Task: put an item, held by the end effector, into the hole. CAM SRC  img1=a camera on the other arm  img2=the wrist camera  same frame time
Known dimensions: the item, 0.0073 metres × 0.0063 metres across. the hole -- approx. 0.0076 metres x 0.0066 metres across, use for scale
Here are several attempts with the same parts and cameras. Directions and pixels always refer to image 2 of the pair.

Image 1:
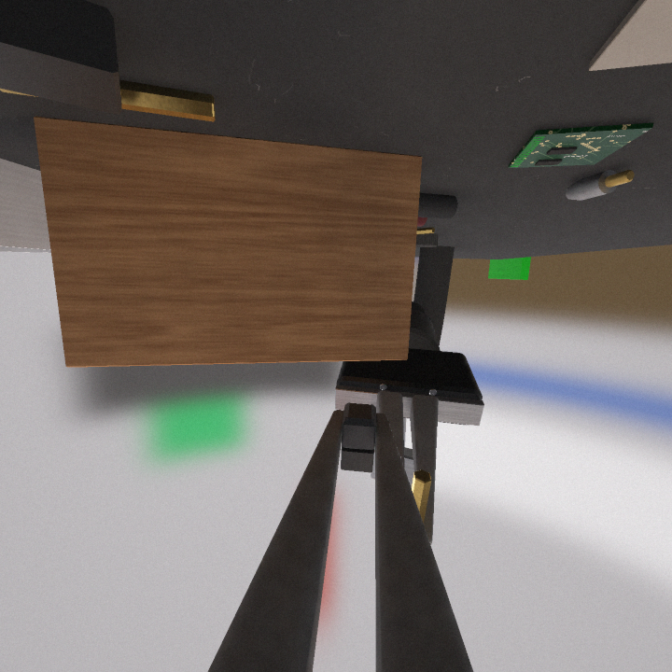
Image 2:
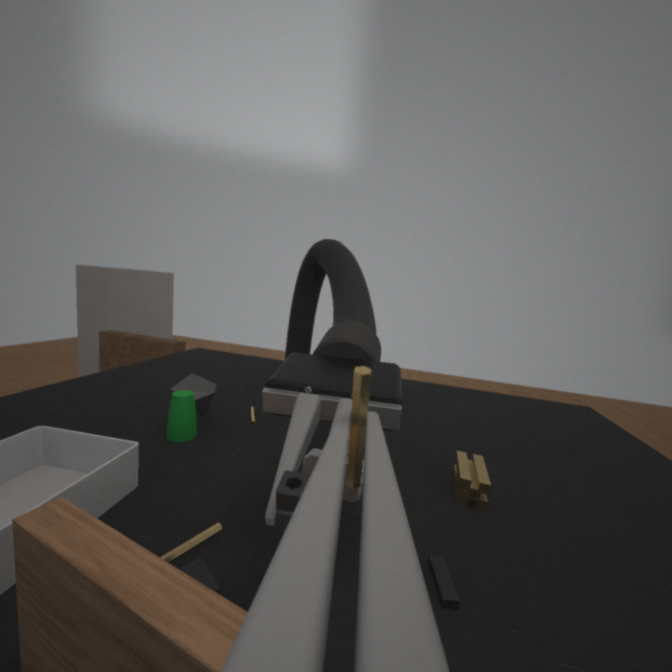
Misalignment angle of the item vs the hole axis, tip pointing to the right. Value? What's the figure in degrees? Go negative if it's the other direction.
0
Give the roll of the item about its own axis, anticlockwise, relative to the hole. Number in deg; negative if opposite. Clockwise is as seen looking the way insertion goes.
-1
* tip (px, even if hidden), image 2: (353, 483)
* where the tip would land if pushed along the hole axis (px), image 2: (353, 485)

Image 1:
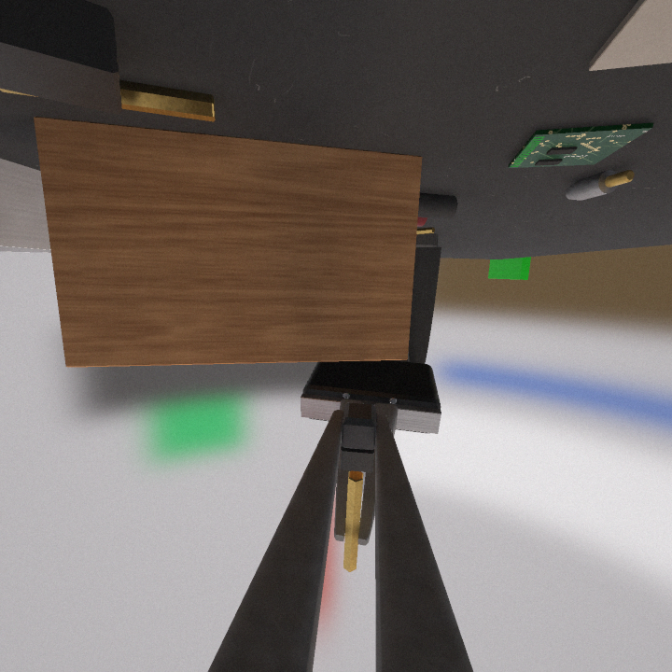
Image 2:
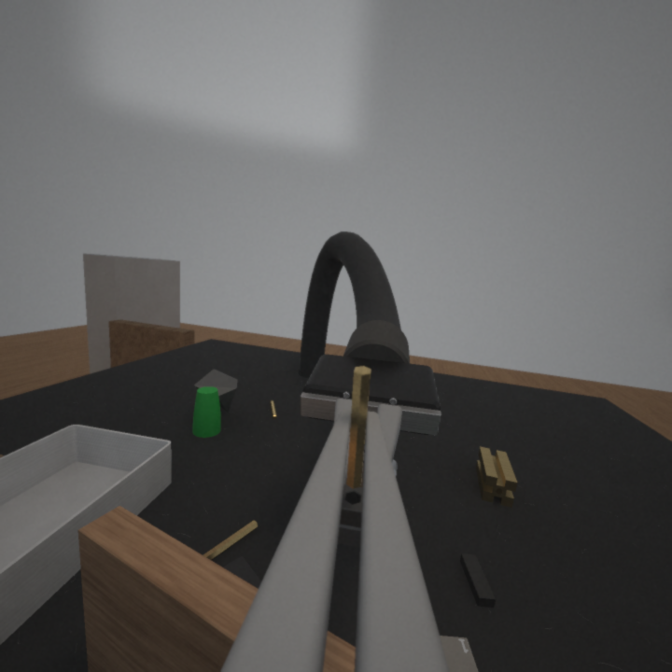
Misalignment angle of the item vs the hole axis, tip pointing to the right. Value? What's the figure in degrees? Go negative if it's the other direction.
0
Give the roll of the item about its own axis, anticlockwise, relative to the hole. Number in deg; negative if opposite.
0
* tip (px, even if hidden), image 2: (354, 483)
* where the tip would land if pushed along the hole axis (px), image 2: (352, 497)

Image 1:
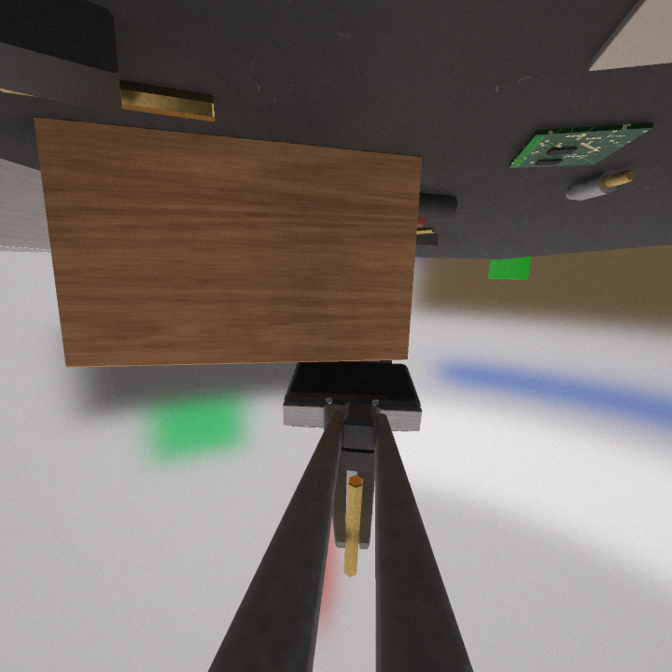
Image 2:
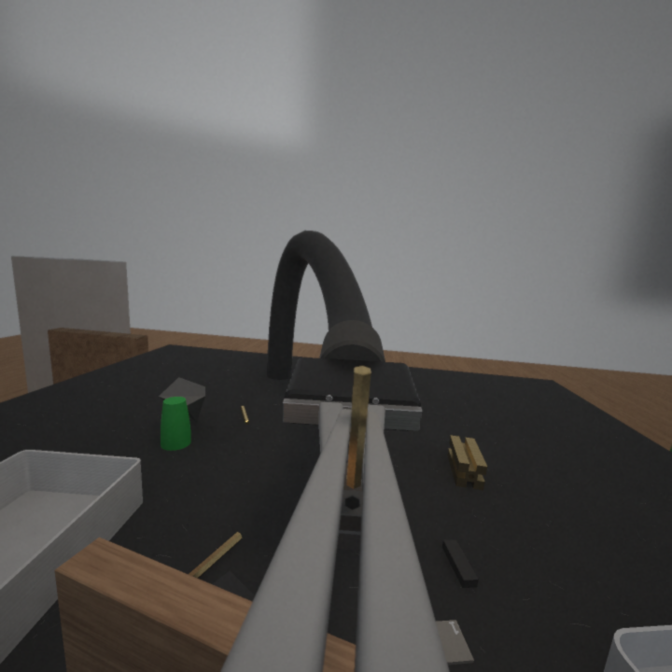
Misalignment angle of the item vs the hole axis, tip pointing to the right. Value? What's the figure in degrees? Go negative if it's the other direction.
0
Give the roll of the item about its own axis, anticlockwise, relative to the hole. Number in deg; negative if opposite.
0
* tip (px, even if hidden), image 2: (353, 483)
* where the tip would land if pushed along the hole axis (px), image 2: (352, 502)
